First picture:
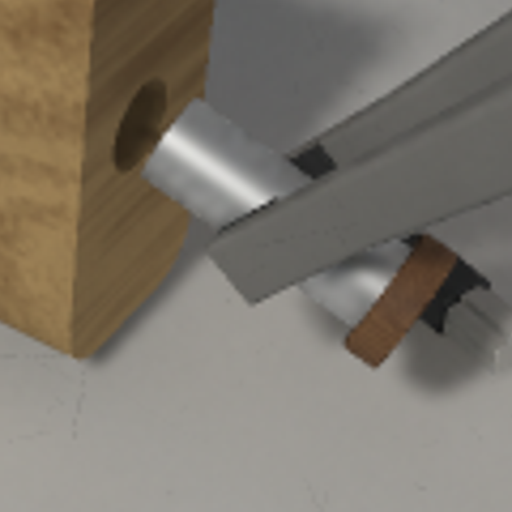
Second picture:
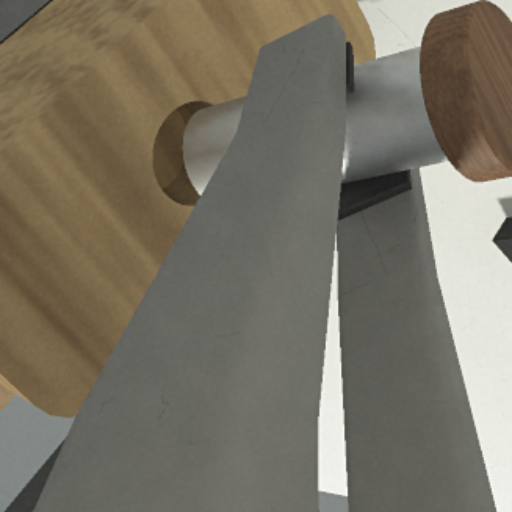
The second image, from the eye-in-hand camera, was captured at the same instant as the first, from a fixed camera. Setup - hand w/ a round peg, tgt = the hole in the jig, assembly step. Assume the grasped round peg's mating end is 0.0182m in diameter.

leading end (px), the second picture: (218, 156)
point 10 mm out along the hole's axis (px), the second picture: (231, 159)
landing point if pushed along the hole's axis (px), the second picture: (197, 153)
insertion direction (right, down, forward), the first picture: [-0.82, -0.37, 0.44]
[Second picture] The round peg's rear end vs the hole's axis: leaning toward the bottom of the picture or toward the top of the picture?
up
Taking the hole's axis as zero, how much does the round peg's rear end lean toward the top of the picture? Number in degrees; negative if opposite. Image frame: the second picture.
18
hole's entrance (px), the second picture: (197, 153)
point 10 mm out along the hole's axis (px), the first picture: (186, 144)
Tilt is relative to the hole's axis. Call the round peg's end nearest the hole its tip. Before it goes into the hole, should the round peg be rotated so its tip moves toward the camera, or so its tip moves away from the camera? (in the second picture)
It should be rotated so its tip moves away from the camera.
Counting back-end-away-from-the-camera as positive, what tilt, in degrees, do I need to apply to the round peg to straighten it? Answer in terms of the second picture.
-10 degrees
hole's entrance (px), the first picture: (140, 125)
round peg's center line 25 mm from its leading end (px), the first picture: (278, 214)
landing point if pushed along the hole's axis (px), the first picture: (140, 125)
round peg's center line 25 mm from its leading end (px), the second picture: (332, 128)
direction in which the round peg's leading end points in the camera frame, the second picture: [-0.83, 0.21, 0.52]
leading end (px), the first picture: (169, 137)
